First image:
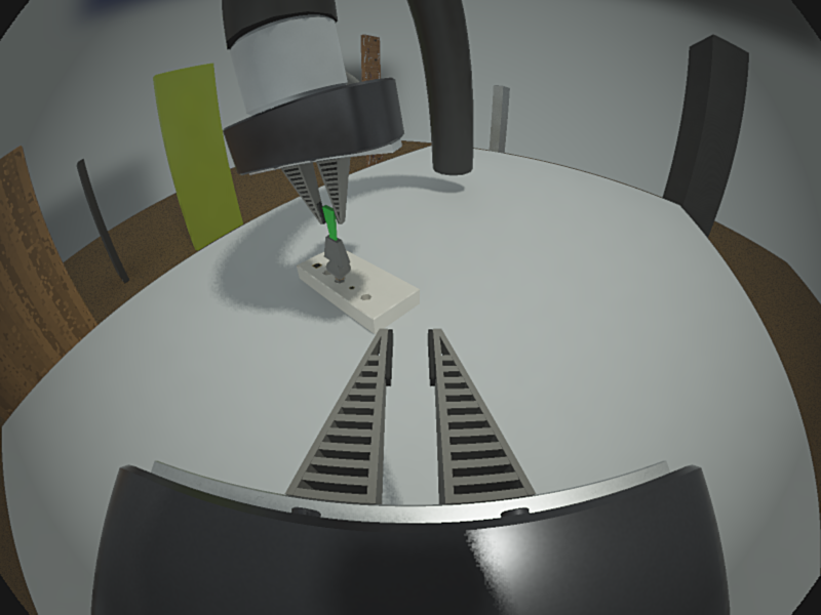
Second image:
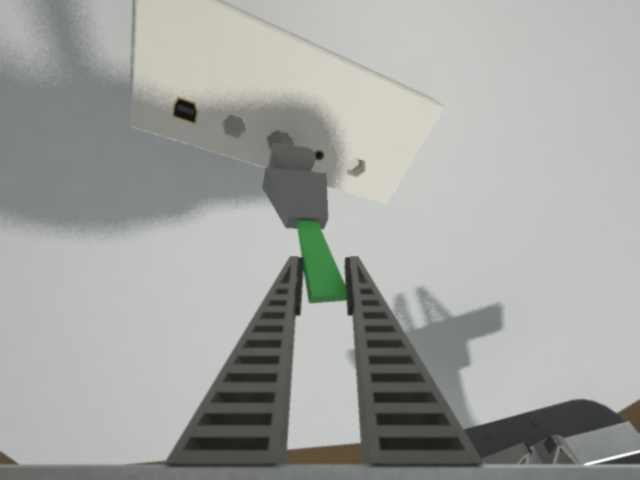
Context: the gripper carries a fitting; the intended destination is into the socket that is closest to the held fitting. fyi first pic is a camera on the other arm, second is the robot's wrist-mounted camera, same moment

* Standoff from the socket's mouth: 0.001 m
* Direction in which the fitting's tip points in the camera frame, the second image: [-0.24, -0.73, 0.64]
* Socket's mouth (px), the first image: (339, 279)
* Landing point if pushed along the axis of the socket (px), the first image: (340, 280)
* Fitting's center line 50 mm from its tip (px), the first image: (333, 239)
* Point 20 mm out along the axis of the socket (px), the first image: (336, 262)
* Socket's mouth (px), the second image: (278, 141)
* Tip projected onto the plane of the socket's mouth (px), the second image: (284, 143)
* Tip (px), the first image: (340, 279)
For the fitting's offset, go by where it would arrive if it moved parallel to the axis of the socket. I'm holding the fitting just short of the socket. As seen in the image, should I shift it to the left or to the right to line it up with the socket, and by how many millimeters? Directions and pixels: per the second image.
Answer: To the left, 3 mm
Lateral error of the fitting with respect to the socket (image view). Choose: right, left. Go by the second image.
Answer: Right
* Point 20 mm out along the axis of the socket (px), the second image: (278, 159)
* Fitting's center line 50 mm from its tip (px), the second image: (306, 220)
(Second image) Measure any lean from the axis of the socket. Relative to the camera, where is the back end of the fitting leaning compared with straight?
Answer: Away from the camera
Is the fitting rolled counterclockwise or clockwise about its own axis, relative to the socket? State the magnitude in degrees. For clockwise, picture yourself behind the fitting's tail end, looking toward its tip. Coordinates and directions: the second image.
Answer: Counterclockwise, 8°
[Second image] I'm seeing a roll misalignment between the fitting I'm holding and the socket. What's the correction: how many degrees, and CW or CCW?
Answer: 8° CW
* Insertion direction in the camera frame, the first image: [0.01, 0.77, 0.64]
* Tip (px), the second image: (284, 144)
